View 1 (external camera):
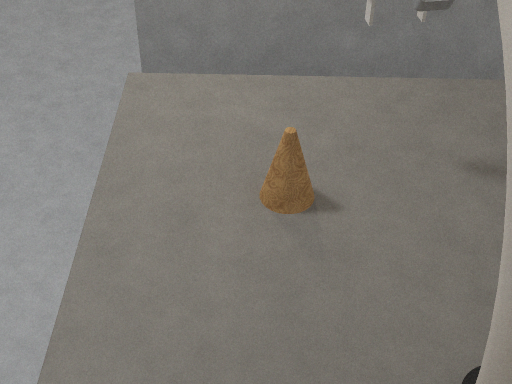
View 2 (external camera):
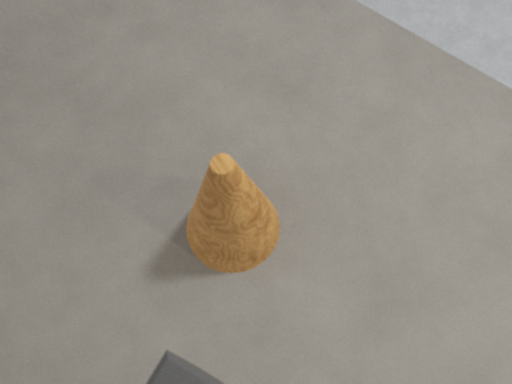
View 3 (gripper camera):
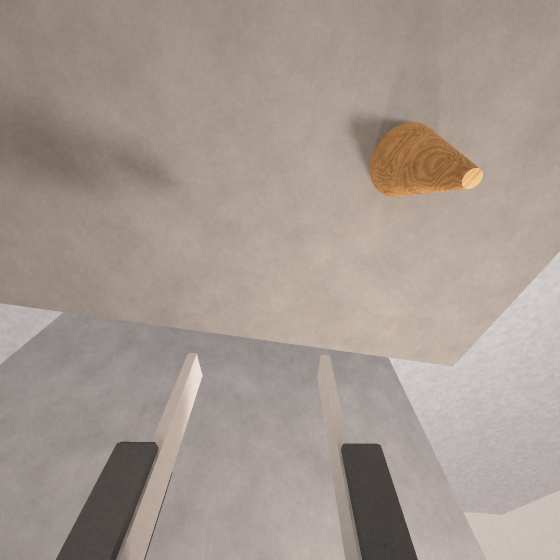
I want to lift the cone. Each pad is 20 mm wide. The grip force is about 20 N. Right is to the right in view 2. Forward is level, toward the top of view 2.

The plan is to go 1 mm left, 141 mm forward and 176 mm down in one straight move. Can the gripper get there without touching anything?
No
